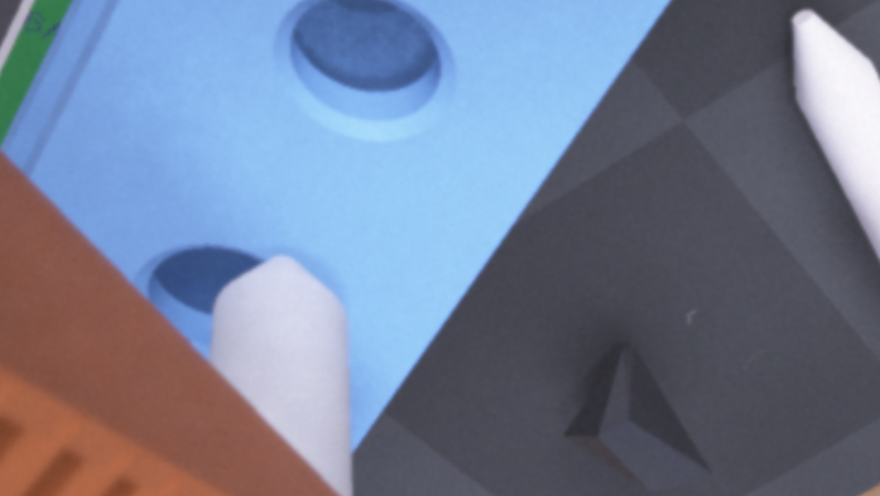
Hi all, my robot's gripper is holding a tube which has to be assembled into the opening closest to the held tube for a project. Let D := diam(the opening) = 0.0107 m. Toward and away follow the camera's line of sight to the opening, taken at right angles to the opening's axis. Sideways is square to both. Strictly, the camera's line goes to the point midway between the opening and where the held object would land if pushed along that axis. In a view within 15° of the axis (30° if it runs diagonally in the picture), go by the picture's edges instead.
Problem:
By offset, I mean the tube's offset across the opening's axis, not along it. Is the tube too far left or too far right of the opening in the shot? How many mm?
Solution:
Right, 4.5 mm
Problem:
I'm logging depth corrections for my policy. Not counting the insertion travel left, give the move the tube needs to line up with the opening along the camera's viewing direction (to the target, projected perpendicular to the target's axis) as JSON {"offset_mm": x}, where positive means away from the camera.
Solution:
{"offset_mm": 6.9}
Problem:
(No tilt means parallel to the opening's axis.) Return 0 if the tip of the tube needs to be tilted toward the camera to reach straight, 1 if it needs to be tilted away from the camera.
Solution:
0
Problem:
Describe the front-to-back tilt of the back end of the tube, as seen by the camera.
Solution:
Leaning toward the camera
